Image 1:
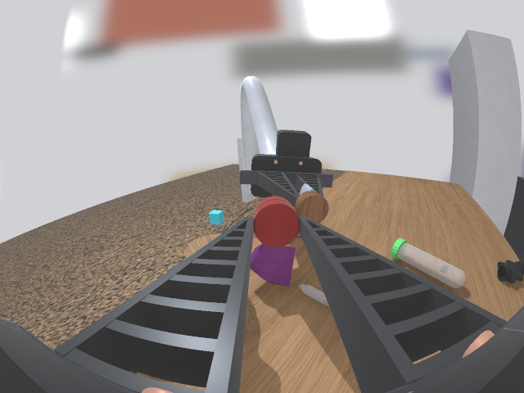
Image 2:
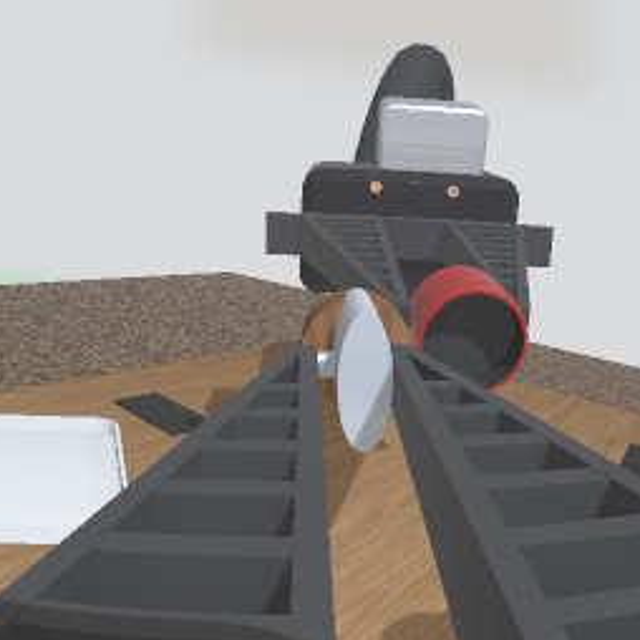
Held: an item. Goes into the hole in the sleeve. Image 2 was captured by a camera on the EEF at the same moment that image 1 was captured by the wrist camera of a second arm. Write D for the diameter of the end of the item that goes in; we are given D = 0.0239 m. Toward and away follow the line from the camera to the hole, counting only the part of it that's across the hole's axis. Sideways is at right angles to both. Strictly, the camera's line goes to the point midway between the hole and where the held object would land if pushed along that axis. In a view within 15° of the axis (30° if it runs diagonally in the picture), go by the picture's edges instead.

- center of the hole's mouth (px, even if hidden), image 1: (274, 215)
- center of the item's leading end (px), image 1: (314, 210)
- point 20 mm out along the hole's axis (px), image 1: (273, 208)
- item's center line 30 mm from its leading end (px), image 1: (304, 199)
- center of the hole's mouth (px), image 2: (474, 344)
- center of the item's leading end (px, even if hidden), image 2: (353, 338)
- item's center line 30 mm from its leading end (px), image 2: (364, 383)
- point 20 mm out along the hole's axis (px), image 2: (492, 376)
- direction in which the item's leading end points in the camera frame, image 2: [0.00, -0.22, 0.98]
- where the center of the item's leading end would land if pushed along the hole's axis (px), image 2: (352, 330)
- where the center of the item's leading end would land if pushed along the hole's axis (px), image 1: (316, 212)
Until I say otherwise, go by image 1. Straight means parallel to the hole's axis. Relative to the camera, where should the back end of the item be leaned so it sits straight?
Away from the camera
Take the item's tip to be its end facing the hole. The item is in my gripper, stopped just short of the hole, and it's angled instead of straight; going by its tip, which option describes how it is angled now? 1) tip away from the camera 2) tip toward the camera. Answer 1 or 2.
1
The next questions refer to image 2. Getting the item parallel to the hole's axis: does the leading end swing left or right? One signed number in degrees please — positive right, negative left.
4
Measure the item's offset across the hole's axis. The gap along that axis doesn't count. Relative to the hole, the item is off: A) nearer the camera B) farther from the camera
A
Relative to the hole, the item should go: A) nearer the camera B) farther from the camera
B
